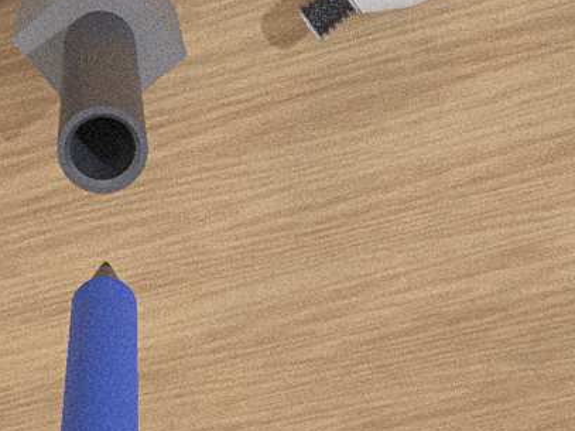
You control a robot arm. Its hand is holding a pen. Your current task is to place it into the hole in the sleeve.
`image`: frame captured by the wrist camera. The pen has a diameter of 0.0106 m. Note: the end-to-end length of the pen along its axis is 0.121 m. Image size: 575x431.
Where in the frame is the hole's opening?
(102, 150)
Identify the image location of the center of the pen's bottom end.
(105, 264)
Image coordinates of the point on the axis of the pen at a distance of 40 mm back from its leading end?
(100, 395)
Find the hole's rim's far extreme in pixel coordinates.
(103, 182)
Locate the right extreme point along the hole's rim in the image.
(135, 149)
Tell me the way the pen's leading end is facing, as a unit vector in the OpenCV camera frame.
[0.03, -0.58, 0.81]
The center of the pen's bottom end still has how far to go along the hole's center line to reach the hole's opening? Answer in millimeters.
56.4 mm
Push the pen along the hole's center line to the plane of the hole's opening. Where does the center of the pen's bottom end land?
(102, 142)
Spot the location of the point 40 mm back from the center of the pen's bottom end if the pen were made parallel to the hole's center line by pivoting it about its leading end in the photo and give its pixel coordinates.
(109, 393)
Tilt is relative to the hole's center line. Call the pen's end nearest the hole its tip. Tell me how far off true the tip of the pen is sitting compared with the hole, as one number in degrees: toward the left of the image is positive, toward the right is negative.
-2°
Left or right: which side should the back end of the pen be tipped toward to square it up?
Right
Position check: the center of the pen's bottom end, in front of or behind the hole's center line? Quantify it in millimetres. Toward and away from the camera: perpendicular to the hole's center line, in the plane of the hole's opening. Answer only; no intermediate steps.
In front, 1.8 mm
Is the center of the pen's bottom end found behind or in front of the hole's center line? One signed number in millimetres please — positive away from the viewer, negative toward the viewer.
-1.8
